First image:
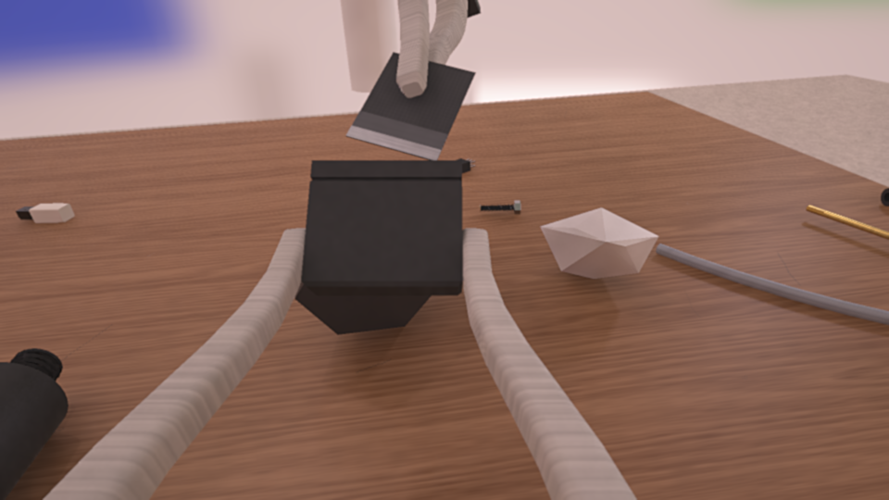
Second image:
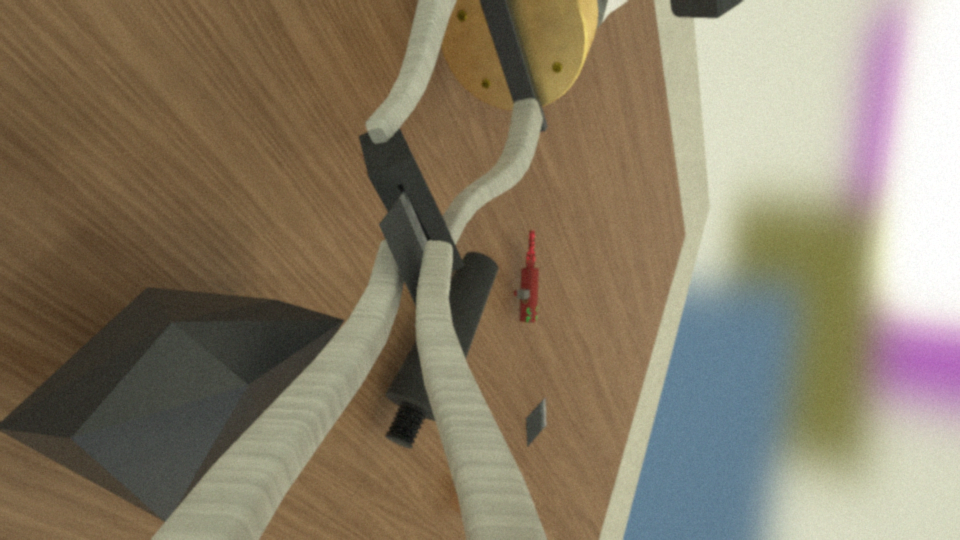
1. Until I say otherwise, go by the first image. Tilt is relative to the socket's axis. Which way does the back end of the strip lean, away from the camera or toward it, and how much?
Away from the camera, 7.4 degrees.
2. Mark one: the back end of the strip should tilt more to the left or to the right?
left
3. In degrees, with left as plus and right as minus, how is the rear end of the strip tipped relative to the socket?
-20.2°
